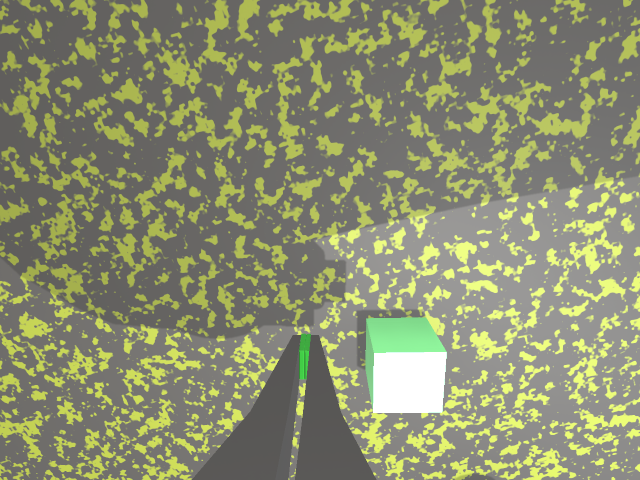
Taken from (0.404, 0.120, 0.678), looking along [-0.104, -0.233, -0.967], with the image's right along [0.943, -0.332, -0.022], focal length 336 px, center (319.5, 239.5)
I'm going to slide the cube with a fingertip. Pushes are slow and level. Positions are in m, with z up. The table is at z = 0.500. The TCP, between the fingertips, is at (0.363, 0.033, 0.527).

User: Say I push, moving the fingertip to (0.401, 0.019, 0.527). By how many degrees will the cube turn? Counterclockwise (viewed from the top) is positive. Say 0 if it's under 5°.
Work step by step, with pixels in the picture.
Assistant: The push goes from (306, 346) to (387, 347).
In the picture, it goes mostly right.
The center of mass is at (401, 362). Projected to the push's height, it's at (405, 373).
The push's line passes above the center of mass.
Pushing right, above the center of mass, turns it clockwise.
Answer: -18

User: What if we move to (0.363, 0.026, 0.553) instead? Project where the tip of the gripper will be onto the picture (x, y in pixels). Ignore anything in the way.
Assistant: (307, 393)

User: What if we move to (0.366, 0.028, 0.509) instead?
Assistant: (317, 334)

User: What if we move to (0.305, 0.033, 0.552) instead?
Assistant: (183, 413)
